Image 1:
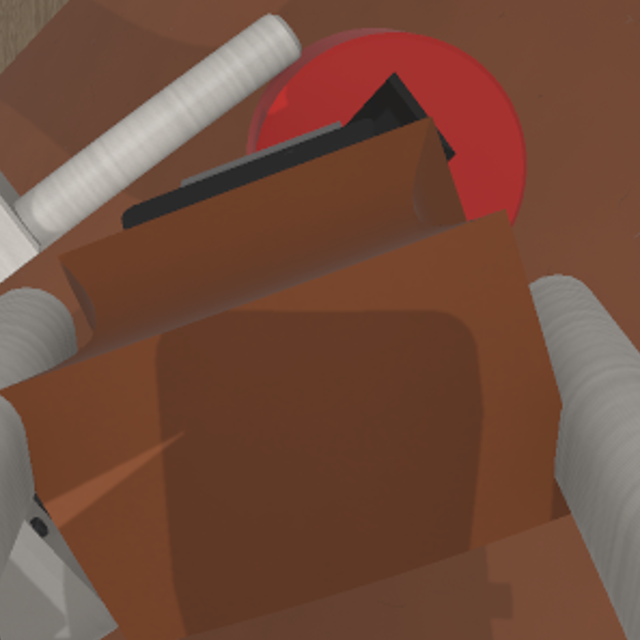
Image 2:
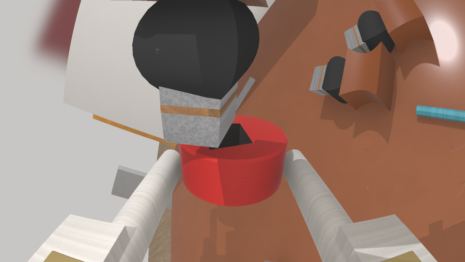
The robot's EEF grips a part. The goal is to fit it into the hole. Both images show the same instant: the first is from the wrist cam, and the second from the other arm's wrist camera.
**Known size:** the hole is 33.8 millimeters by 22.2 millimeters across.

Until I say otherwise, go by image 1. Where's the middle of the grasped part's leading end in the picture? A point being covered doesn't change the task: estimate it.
[279, 197]

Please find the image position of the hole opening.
[378, 165]

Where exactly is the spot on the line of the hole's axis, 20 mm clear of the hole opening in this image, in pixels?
[397, 183]

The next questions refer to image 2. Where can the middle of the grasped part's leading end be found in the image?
[204, 128]

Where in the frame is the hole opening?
[226, 133]

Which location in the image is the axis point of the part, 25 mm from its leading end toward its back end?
[204, 72]

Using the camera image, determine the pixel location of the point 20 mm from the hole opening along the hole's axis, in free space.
[226, 97]

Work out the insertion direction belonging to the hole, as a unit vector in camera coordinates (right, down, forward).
[-0.03, 0.92, 0.40]

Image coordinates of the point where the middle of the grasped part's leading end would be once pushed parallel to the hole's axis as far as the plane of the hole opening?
[204, 151]

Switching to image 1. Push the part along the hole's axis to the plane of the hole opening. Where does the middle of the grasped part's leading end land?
[274, 186]

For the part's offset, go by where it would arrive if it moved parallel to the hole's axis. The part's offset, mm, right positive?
-21.9 mm

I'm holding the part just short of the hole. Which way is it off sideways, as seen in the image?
Left.

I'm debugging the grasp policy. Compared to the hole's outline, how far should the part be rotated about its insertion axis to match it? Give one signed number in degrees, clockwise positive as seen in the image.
-27°

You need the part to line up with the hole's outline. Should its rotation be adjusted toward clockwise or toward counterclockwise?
It should be adjusted toward counterclockwise.

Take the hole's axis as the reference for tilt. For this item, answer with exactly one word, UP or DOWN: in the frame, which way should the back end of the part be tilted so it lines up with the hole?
UP

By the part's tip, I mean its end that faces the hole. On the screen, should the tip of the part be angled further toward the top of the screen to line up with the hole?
No

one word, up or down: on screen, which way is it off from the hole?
down

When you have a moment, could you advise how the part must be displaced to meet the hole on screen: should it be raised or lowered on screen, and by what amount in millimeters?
Raised, 4.2 mm

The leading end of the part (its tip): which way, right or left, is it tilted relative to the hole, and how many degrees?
Right, 4°

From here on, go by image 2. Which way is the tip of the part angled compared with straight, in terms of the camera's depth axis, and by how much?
Away from the camera, 6°
